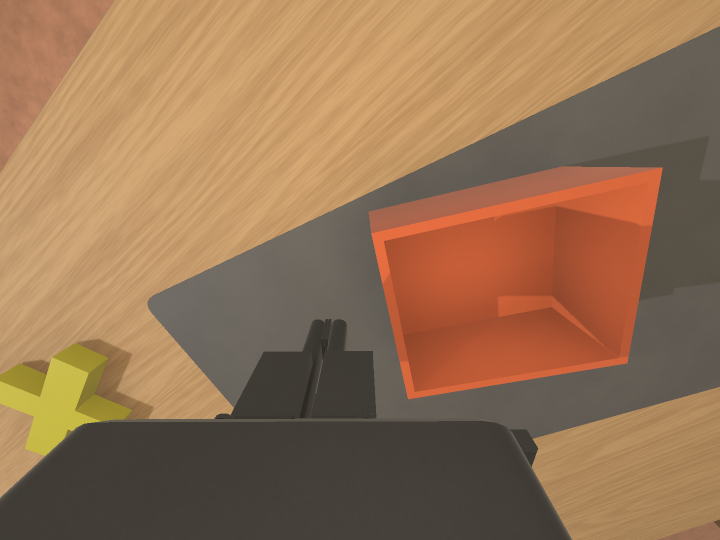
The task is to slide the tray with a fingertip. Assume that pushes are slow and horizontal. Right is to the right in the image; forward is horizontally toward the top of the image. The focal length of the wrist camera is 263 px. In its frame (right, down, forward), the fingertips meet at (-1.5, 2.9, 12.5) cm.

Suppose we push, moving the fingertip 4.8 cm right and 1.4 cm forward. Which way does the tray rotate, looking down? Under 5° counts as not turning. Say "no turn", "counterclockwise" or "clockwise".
no turn

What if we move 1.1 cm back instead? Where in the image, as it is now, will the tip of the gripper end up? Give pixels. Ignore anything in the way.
(330, 349)

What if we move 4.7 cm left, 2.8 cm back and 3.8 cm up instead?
(198, 449)

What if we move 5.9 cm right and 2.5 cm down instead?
(439, 305)

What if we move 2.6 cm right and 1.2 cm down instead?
(382, 317)

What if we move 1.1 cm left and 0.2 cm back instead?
(307, 335)
